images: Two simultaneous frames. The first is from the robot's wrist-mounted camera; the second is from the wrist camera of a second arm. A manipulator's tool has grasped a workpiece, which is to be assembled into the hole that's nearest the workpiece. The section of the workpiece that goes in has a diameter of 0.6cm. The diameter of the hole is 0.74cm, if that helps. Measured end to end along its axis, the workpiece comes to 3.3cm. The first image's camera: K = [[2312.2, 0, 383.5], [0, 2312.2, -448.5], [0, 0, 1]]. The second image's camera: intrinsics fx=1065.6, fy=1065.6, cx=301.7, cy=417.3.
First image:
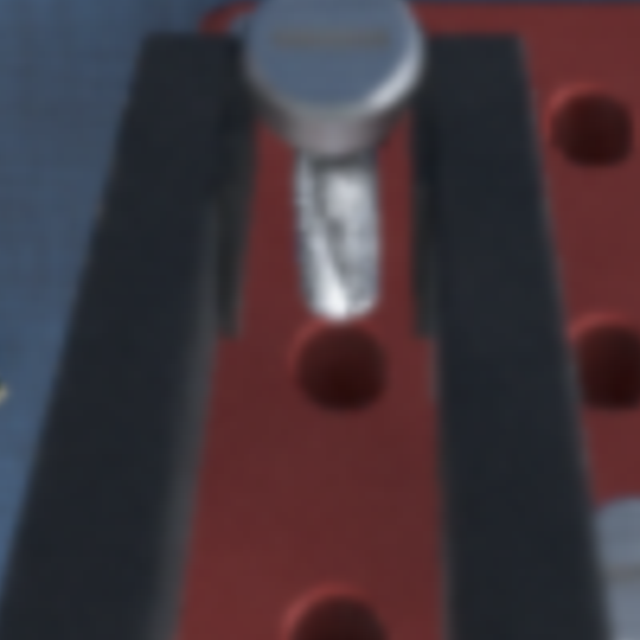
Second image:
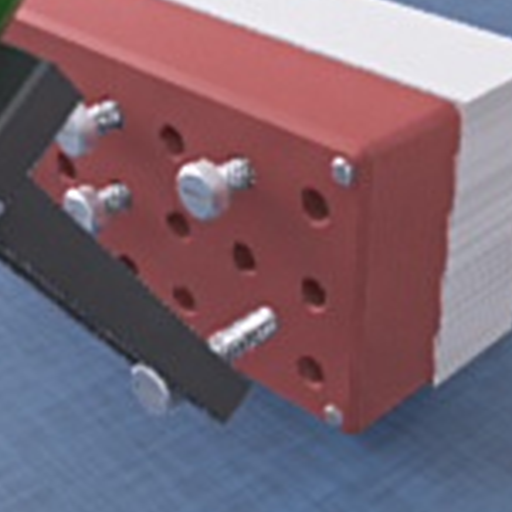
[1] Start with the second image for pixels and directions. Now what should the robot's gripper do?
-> It's lined up and straight, so push it straight in.
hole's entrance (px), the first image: (341, 363)
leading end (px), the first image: (339, 283)
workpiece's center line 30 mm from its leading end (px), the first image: (332, 66)
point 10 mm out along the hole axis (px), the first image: (339, 304)
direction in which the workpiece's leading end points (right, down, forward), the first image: [0.00, 0.70, 0.71]
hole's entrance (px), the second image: (311, 294)
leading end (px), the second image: (267, 319)
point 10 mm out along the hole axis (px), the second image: (280, 313)
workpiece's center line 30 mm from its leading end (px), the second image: (161, 384)
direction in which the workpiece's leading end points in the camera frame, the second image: [0.67, -0.48, 0.57]
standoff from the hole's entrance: 14.0 mm
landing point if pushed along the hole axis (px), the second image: (311, 292)
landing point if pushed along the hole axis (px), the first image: (341, 366)
